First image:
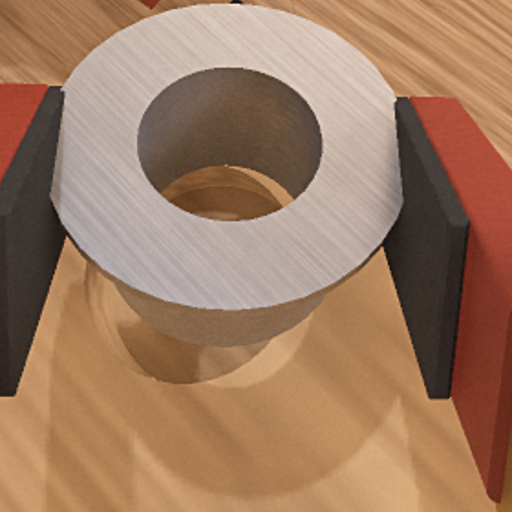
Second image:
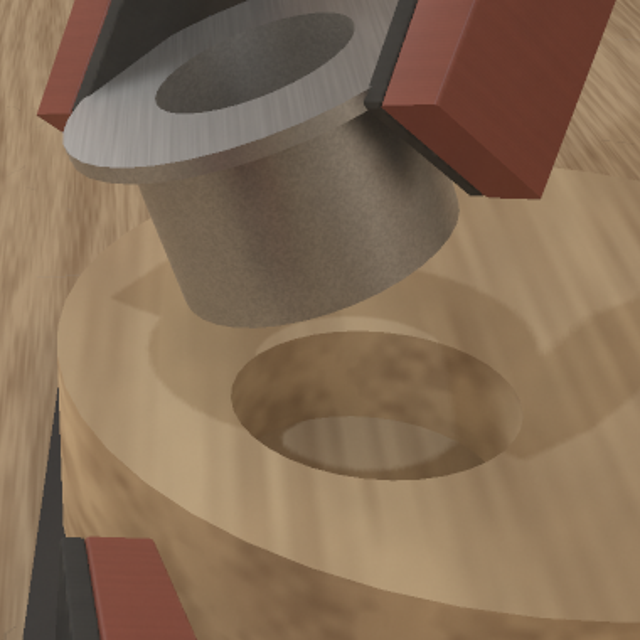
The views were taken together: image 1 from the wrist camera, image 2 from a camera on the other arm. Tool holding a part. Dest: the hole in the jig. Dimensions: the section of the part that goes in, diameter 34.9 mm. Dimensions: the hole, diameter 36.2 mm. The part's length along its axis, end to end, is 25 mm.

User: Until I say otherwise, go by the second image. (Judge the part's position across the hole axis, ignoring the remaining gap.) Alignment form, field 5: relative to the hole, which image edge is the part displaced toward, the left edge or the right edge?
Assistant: Left edge
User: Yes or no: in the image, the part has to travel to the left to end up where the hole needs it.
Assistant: No
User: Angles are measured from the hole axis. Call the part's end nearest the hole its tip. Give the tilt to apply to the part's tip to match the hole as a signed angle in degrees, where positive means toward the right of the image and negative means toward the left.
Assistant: -21°
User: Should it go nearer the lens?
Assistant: Yes
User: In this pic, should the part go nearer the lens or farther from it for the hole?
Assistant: Nearer
